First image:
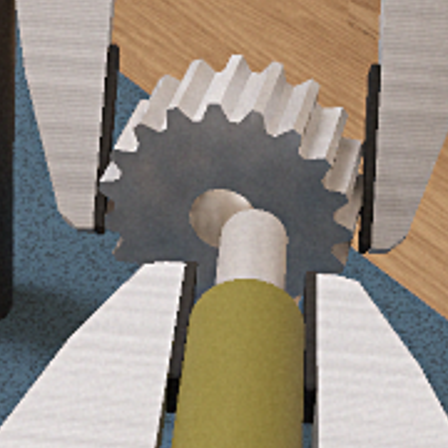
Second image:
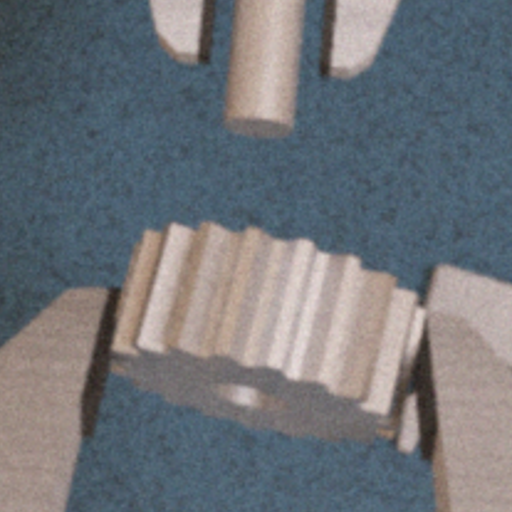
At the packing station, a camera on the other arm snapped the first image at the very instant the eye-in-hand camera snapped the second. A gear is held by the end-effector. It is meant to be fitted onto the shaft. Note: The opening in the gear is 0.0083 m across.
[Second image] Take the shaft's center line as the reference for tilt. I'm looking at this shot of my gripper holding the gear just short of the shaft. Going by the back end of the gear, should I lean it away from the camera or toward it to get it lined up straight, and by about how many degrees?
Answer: Away from the camera, 6°

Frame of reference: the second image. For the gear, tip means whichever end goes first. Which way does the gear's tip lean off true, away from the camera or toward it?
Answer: Away

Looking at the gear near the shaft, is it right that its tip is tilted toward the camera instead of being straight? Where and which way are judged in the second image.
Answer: No

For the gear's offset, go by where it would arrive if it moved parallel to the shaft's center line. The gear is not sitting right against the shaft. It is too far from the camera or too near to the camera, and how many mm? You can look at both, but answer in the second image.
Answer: Too far from the camera, by 5.3 mm.

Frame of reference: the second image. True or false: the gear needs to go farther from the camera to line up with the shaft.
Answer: False

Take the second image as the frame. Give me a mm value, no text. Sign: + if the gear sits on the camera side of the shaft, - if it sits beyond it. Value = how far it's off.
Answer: -5.3

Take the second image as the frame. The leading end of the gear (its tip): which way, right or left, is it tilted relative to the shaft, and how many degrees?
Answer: Right, 9°

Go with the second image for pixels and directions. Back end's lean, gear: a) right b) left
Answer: b

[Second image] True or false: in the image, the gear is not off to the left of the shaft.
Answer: True
